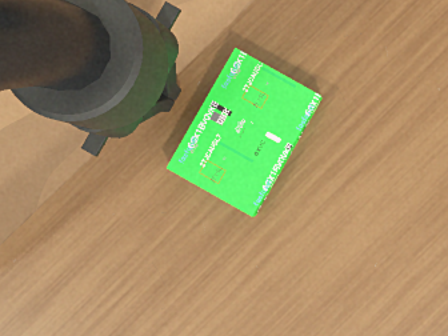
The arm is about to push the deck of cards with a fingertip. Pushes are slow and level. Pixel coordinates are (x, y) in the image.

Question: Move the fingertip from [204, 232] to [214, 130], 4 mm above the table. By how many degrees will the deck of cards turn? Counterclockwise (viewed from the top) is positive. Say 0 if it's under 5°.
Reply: -15
